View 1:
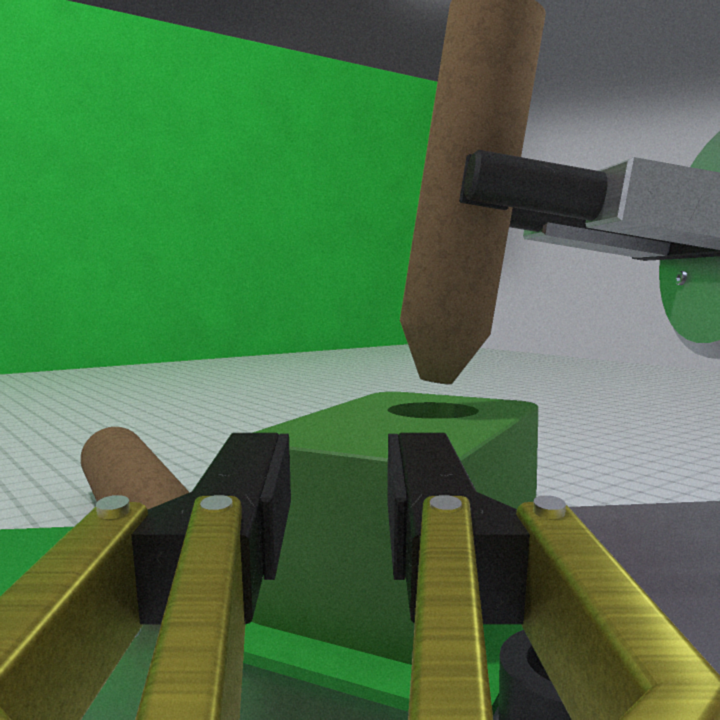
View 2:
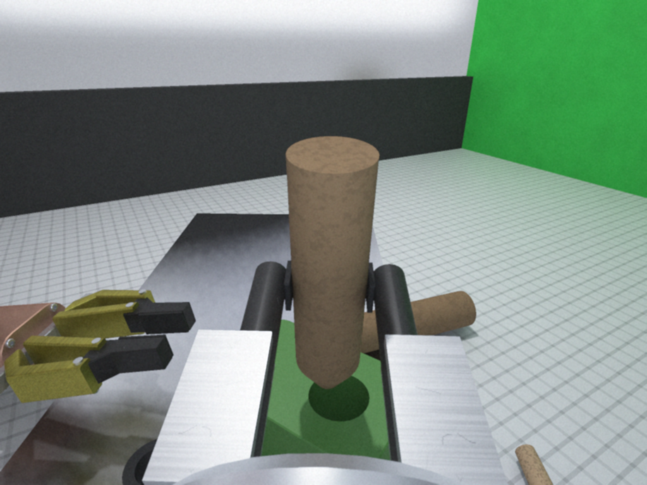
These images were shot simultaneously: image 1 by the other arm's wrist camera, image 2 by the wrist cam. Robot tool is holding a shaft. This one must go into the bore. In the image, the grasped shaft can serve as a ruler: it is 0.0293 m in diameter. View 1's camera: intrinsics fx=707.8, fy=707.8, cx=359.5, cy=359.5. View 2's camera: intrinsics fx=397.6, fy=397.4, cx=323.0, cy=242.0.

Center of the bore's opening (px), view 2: (338, 395)
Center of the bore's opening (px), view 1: (432, 409)

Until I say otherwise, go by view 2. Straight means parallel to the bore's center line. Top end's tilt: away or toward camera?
toward

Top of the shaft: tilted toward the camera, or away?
Toward

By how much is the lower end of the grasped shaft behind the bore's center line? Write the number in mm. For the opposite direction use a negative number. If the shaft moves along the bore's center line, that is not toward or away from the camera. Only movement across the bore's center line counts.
0
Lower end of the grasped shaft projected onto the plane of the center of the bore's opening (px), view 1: (435, 413)
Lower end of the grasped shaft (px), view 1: (436, 381)
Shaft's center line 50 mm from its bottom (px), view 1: (461, 225)
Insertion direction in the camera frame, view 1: [0.00, 0.99, 0.11]
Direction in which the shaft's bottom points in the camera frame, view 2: [-0.01, 0.81, 0.58]
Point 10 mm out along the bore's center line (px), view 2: (339, 380)
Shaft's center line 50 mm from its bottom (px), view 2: (329, 304)
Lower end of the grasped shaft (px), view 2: (327, 379)
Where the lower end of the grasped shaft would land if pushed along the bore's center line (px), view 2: (327, 395)
